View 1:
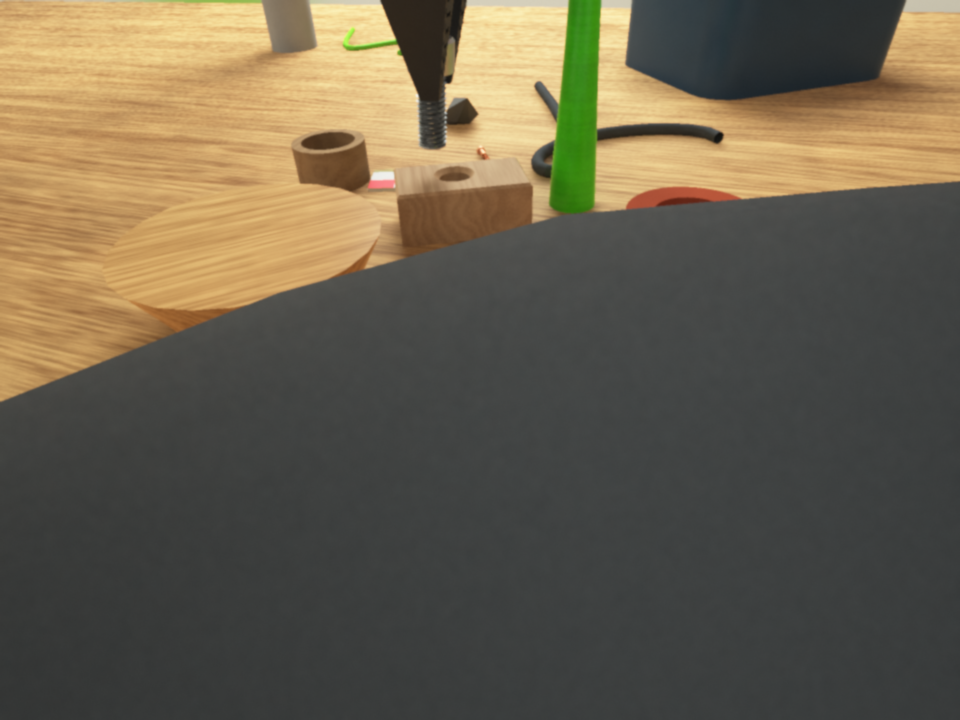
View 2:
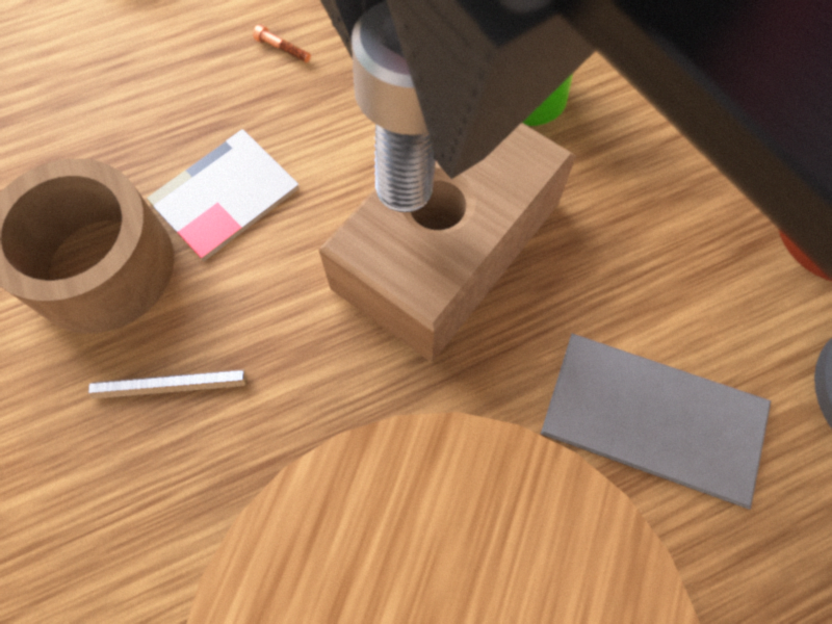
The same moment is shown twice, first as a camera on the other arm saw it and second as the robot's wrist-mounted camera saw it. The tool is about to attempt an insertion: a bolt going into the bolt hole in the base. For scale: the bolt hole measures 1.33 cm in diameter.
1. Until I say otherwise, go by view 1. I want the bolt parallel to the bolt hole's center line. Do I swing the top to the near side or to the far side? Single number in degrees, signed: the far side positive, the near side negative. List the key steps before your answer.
Tip at (432, 145)
10 mm back along its center line: (431, 120)
If it were straight, that would be at (430, 120)
The difference has a component of 0.1 px to the near side
At about 0.76 px/mm, that's 0.1 / 0.76 = 0.1 mm
Its top leans asin(0.1 / 10) = 1° that way, so its tip points to the far side
Answer: 1
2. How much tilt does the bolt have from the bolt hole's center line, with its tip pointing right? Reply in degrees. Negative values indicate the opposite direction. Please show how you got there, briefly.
Tip at (432, 145)
10 mm back along its center line: (431, 120)
If it were straight, that would be at (430, 120)
The difference has a component of 1.6 px right
At about 2.46 px/mm, that's 1.6 / 2.46 = 0.7 mm
Its top leans asin(0.7 / 10) = 4° that way, so its tip points left
Answer: -4
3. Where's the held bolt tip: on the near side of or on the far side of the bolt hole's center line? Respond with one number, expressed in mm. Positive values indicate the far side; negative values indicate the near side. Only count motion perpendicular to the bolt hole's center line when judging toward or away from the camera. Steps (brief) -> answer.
View 1: tip at (432, 145), bolt hole at (454, 173)
View 2: tip at (403, 189), bolt hole at (437, 200)
Let g be the gap along the axis, d the offset away from view 1's camera, and s the offset to the right in view 1
s ≈ -8.4 mm
In view 1 it looks 11.7 mm out along the axis: 0.93 g + 0.36 d + 0.01 s = 11.7
In view 2 it looks -7.2 mm across the axis (right is positive): -0.78 d + 0.63 s = -7.2
Solving: g = 11.7 mm, d = 2.4 mm
Answer: 2.4
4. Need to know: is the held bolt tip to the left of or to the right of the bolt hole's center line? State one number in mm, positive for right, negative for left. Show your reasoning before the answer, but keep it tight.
Tip at (432, 145), bolt hole at (454, 173)
Gap along the axis ≈ 11.7 mm
Pushed straight in, it lands at (434, 172)
Its miss has a component of 19.6 px left
Scale that way ≈ 2.34 px/mm
Offset = 19.6 / 2.34 = 8.4 mm
Answer: -8.4
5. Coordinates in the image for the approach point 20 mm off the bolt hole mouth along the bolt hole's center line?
(451, 125)
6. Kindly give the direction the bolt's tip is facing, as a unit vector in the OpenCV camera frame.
[-0.03, 0.77, 0.63]
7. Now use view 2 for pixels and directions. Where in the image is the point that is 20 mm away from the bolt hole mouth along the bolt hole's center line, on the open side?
(440, 146)
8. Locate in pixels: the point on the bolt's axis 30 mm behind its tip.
(410, 85)
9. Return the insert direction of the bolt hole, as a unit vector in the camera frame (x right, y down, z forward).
[0.00, 0.36, 0.93]
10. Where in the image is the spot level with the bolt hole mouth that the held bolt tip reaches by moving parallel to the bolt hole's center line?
(404, 218)
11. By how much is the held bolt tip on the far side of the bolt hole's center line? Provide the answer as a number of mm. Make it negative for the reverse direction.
-4.6
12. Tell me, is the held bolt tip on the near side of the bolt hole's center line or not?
yes
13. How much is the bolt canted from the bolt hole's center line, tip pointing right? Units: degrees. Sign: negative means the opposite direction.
-3
